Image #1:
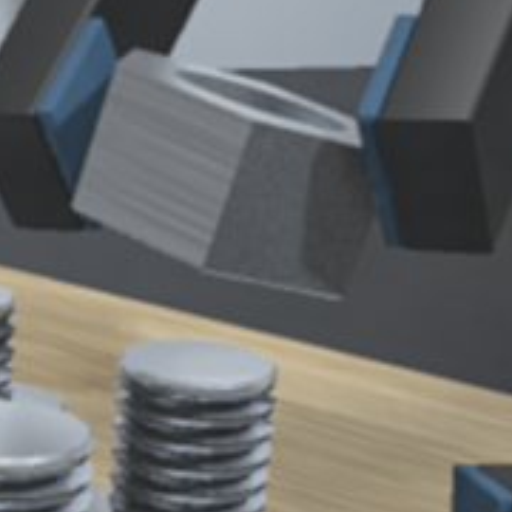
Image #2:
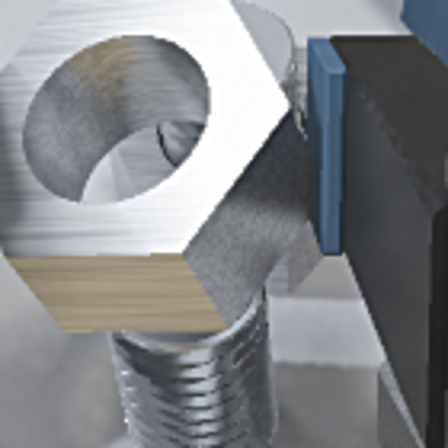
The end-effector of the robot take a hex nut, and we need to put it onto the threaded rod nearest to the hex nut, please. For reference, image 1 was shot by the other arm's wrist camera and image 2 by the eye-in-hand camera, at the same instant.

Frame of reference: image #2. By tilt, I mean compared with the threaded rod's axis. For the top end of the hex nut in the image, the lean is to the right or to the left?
left
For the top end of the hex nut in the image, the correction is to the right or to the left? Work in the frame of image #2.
right
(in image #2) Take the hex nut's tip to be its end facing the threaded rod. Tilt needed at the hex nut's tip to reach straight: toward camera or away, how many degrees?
Toward, 4°
